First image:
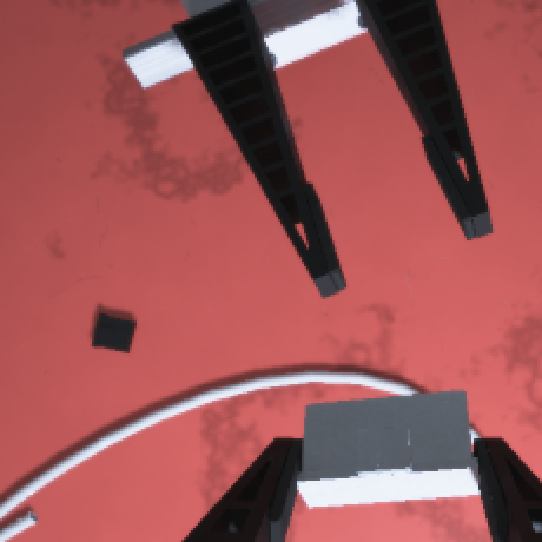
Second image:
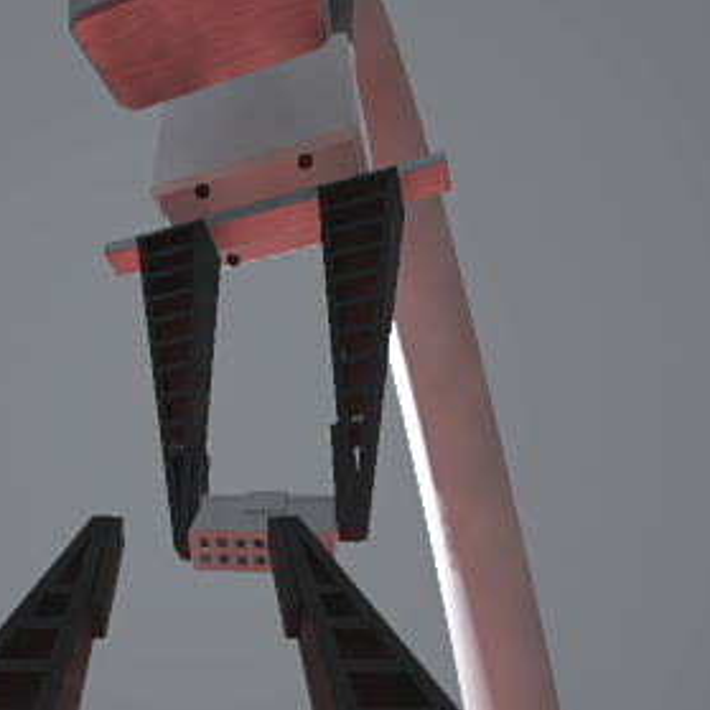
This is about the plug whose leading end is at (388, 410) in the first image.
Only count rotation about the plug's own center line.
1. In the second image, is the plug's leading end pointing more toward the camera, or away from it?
Toward
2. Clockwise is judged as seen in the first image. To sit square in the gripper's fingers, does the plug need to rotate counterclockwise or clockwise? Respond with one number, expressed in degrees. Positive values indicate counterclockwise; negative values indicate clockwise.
-9
